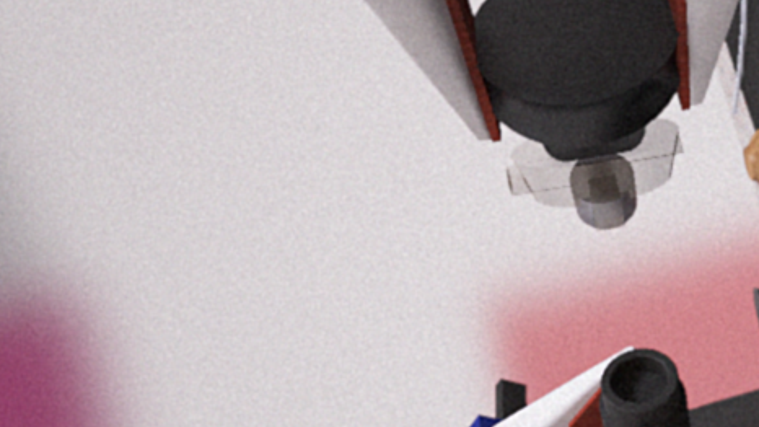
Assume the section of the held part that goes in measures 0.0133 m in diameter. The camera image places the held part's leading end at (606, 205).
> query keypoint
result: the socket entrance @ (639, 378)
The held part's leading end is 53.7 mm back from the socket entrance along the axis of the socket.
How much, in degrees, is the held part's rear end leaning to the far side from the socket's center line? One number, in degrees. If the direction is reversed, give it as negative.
-15
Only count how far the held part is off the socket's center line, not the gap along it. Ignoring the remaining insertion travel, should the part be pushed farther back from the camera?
No.
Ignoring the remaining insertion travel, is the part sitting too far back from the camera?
Yes.
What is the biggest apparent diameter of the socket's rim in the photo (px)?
57 px
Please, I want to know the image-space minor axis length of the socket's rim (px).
46 px
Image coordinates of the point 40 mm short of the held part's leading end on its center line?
(582, 67)
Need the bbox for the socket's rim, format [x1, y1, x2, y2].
[611, 355, 667, 401]
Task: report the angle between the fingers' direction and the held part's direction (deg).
5 deg
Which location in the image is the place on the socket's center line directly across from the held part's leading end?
(611, 219)
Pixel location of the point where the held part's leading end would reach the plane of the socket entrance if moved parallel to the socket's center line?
(634, 363)
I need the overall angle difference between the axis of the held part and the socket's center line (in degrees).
15 deg
